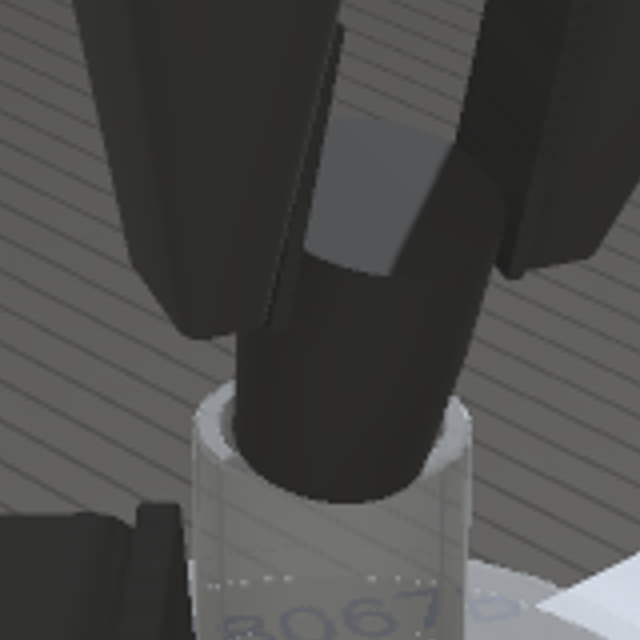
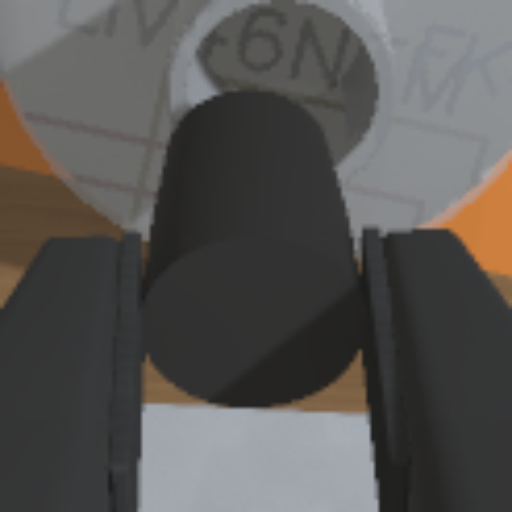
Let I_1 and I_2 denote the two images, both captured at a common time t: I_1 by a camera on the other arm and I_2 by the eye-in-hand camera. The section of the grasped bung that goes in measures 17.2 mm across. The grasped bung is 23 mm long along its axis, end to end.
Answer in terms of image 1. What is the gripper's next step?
Swing the grasped bung's rear end 9° to the left and 12° further from the camera, pivoting on its leading end. Shift the grasped bung 6 mm further from the camera. Then push it straight in.
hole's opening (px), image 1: (332, 421)
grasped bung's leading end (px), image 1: (331, 437)
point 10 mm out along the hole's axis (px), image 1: (333, 305)
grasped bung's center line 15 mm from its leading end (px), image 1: (362, 284)
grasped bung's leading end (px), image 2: (247, 157)
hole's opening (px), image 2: (282, 93)
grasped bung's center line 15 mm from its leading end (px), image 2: (251, 261)
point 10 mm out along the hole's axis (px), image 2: (283, 129)
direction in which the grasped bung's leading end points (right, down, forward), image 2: [-0.05, -0.59, 0.80]
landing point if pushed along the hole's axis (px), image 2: (248, 150)
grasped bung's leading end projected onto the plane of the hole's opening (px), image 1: (330, 461)
